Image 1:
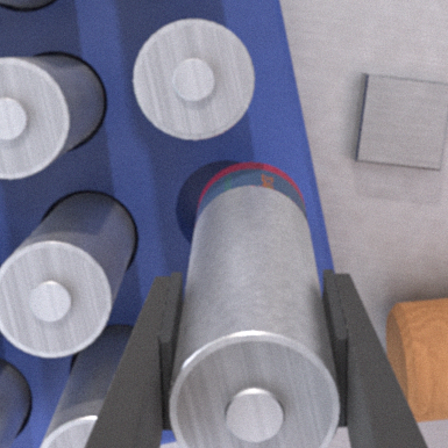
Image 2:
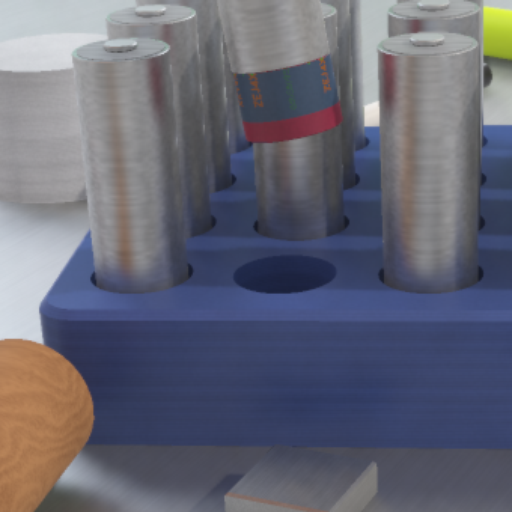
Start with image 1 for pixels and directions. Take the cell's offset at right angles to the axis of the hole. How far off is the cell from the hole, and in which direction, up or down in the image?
5.5 mm up

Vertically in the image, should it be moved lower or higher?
Lower

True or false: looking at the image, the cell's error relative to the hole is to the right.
True

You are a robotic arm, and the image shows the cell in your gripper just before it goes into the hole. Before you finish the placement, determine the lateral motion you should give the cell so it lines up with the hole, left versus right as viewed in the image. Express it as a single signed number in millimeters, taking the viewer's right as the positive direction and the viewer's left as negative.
-4.1 mm

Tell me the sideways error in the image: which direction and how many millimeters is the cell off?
Right, 4.1 mm

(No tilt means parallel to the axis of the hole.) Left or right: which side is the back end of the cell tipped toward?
Left

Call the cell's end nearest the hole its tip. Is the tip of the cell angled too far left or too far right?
Too far right

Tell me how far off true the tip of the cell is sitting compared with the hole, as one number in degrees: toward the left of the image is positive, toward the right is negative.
-3°

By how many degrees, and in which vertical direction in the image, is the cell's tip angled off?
10° up
